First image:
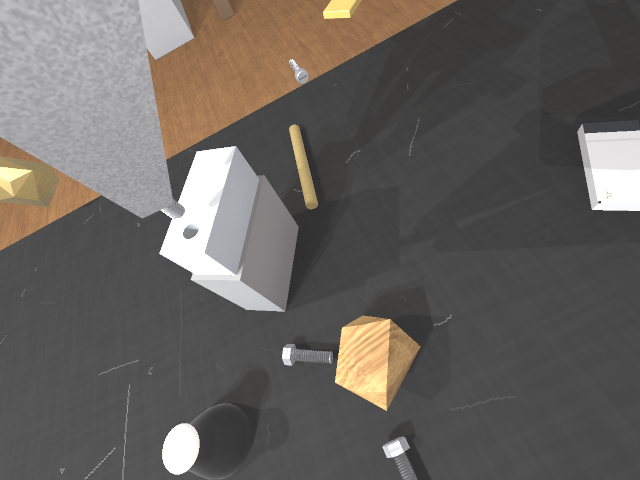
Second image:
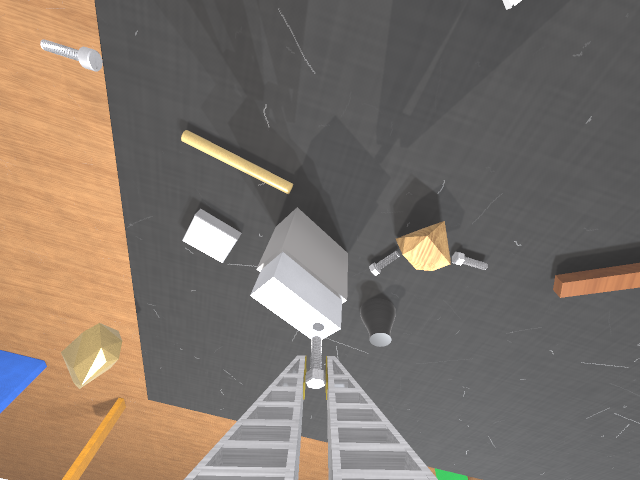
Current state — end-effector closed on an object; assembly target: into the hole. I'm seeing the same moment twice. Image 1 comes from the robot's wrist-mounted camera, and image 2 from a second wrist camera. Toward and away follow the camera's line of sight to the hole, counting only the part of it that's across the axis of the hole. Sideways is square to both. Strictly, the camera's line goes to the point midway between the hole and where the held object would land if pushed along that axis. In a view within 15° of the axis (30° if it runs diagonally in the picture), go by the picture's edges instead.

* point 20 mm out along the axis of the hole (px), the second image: (314, 356)
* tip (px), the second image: (316, 339)
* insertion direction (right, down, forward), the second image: [0.10, -0.54, 0.84]
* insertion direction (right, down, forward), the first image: [0.28, 0.44, 0.85]
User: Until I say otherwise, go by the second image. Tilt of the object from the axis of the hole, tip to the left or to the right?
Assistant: left
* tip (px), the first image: (178, 212)
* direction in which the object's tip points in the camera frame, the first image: [0.23, 0.38, 0.90]
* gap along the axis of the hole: 10.5 mm
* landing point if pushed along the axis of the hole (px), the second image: (318, 324)
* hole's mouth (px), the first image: (190, 231)
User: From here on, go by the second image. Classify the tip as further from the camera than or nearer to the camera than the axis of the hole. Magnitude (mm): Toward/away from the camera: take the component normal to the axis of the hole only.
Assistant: nearer, 2.5 mm
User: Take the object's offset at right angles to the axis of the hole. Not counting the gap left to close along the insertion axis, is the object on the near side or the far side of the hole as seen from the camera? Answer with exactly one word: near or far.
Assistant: near
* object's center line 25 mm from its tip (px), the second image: (315, 382)
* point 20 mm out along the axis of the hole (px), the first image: (153, 202)
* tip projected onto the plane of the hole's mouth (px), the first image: (196, 227)
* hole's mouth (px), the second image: (318, 327)
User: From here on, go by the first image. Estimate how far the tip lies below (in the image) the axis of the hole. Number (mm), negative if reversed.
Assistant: -2.4
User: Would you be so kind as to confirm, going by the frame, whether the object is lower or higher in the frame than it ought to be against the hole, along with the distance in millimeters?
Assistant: Higher, 2.4 mm
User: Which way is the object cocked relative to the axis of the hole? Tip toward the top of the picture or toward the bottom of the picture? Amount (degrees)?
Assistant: up, 1°
